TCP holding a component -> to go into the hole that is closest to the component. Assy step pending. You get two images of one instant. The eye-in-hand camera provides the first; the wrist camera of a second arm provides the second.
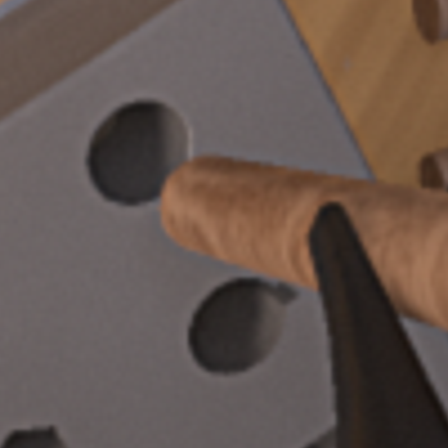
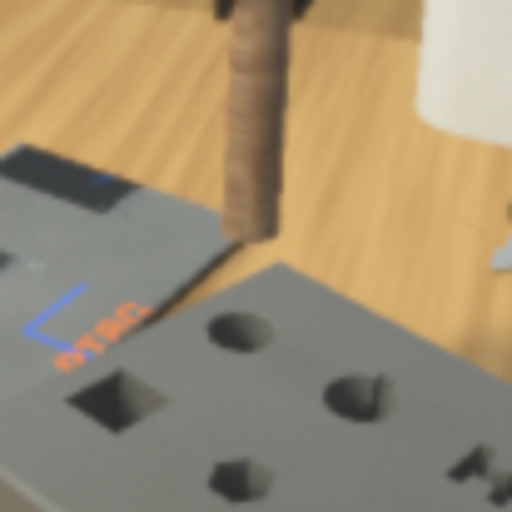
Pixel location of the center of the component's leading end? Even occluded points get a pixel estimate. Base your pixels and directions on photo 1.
(205, 202)
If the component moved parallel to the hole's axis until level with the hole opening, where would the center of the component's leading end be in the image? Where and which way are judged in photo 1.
(137, 154)
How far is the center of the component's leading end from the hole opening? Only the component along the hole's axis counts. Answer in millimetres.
20.1 mm
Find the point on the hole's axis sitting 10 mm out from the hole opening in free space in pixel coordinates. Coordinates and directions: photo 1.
(172, 176)
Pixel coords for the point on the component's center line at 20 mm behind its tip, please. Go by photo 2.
(256, 119)
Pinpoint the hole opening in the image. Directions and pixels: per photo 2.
(242, 330)
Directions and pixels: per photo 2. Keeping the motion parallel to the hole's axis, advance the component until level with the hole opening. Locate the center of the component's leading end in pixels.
(240, 330)
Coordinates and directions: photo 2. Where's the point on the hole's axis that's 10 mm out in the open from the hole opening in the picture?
(247, 282)
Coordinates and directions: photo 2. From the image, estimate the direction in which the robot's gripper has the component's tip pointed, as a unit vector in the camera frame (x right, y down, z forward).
[-0.09, 0.96, 0.26]
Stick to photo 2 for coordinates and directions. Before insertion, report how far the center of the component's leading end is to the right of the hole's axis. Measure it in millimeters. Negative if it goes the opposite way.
-0.3
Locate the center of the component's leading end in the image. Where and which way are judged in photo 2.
(250, 232)
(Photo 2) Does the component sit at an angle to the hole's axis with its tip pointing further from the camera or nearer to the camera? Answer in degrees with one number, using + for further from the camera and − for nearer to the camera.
-10
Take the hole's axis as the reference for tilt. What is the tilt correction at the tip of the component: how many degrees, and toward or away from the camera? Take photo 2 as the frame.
10° away from the camera
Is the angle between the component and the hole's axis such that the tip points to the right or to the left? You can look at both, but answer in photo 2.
Right
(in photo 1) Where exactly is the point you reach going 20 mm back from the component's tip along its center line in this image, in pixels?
(294, 224)
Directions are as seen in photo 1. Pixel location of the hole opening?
(140, 154)
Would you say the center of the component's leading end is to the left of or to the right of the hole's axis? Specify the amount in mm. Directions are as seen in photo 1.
0.3 mm left
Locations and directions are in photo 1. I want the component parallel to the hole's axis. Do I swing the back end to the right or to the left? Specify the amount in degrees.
1° left
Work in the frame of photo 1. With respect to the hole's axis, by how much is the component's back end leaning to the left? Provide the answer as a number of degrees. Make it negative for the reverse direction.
-1
